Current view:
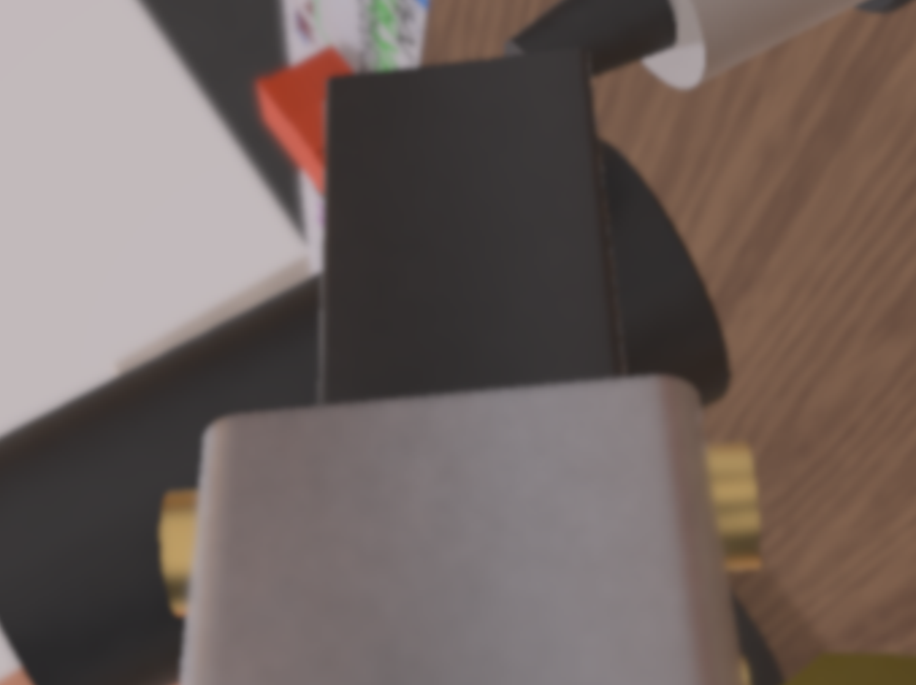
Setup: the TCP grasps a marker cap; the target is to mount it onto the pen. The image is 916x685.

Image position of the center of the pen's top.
(521,70)
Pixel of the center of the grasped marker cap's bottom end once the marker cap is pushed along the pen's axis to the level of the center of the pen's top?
(677,253)
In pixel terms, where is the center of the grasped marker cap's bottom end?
(656,265)
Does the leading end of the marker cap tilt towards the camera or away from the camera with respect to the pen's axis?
towards
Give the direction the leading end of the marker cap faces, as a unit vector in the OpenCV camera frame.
[0.89, -0.46, 0.06]
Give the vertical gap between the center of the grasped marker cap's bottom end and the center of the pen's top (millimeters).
1.4
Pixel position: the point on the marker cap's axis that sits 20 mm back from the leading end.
(342,428)
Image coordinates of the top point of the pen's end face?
(505,41)
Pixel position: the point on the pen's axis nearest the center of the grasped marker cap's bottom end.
(501,81)
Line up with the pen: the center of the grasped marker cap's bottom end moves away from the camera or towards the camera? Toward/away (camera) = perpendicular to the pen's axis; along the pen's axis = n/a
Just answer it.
away
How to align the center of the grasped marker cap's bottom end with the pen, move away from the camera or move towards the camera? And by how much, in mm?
7.7 mm away
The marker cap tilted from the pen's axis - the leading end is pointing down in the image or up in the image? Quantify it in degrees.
3° down
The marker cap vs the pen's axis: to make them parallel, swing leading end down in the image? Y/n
no
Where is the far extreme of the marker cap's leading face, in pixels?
(624,274)
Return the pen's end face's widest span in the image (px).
66
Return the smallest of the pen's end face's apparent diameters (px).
22
